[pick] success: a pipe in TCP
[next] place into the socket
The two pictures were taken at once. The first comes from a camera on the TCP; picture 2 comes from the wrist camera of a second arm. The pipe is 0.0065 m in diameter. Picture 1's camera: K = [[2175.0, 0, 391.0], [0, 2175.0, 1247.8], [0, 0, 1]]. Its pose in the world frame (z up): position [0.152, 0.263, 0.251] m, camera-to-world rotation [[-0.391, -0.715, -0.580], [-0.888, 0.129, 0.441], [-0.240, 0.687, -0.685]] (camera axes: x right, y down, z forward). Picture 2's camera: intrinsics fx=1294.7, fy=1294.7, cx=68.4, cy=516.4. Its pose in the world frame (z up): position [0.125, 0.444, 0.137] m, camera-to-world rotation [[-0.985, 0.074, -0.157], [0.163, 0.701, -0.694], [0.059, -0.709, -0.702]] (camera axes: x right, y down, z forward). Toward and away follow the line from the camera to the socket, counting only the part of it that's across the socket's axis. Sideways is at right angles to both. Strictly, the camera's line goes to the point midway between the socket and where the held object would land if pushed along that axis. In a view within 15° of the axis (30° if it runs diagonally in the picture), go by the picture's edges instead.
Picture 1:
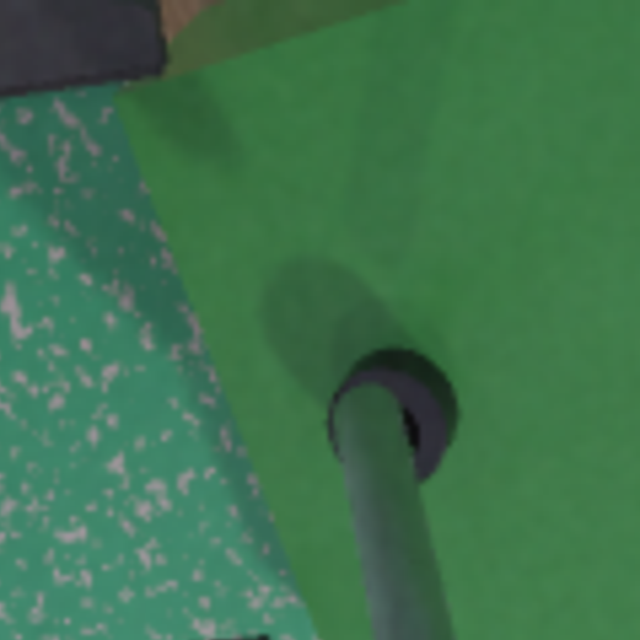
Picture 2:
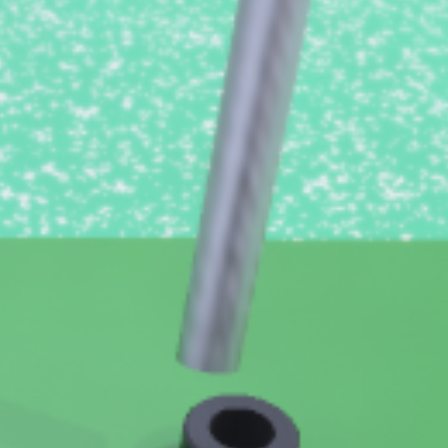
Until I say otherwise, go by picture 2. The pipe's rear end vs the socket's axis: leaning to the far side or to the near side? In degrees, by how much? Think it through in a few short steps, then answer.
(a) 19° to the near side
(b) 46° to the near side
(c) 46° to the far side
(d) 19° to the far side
If it were straight, the pipe would be seen about 53° from end-on
It's seen about 72° from end-on
Its rear end leans 72 - 53 = 19° to the far side, so its leading end points to the near side
Final answer: d

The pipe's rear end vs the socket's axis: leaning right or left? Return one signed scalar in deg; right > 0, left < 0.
0

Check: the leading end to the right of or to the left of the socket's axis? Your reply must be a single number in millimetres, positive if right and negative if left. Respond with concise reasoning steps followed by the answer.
Leading end at [207, 362], socket at [242, 429]
Gap along the axis ≈ 7.4 mm
Pushed straight in, it lands at [197, 419]
Its miss has a component of 45.2 px left
Scale that way ≈ 9.65 px/mm
Offset = 45.2 / 9.65 = 4.7 mm
Final answer: -4.7
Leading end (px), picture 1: [367, 418]
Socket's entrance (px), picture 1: [385, 432]
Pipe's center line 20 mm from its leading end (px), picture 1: [388, 515]
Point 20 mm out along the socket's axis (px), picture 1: [333, 526]
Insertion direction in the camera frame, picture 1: [0.24, -0.69, 0.69]
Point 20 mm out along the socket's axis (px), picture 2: [274, 266]
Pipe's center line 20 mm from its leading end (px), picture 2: [244, 161]
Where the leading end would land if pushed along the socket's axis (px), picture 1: [386, 385]
